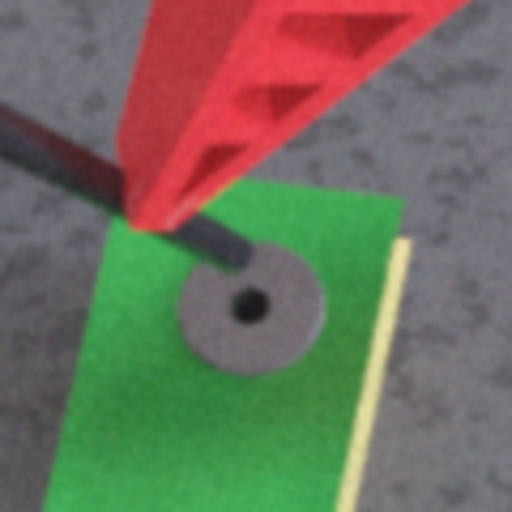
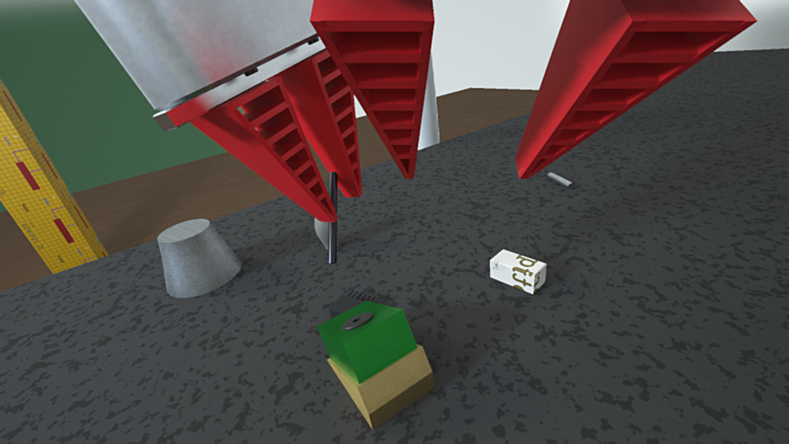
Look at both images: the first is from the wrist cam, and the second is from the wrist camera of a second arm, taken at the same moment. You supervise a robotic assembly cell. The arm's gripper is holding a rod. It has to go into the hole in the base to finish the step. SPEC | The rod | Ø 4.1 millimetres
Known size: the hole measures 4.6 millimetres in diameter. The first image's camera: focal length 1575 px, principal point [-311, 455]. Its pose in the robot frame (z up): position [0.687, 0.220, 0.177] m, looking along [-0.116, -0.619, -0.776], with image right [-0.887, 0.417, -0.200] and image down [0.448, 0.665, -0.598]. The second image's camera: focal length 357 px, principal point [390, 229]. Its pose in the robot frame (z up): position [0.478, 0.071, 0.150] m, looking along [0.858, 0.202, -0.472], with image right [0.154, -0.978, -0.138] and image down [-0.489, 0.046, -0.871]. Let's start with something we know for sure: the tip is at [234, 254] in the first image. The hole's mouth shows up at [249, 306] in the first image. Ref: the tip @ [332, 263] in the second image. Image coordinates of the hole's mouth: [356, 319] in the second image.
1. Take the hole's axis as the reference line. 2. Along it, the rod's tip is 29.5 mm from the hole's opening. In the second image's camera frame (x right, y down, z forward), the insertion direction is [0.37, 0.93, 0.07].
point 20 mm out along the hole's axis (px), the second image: [341, 281]
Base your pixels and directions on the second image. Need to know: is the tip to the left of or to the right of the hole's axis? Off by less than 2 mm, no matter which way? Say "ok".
ok
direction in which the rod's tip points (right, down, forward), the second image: [0.02, 0.98, -0.19]
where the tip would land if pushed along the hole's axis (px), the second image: [355, 319]
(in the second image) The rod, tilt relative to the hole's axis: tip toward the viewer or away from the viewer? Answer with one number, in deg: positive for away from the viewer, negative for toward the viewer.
-11.7
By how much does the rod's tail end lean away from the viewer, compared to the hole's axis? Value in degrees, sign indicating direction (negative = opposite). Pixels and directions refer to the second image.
11.7
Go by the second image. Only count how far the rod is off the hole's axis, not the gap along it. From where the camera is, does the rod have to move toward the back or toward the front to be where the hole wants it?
front
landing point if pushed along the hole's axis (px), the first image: [242, 331]
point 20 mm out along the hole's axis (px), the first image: [245, 253]
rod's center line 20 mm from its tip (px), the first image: [126, 197]
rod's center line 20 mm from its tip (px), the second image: [332, 222]
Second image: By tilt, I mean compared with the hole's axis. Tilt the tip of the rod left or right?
Right
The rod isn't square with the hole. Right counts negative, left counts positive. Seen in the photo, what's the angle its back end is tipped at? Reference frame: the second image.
-22.7°
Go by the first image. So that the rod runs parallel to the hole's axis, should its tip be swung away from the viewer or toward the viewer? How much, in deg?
2.6 degrees away
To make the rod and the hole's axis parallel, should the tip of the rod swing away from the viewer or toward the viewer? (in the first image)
away
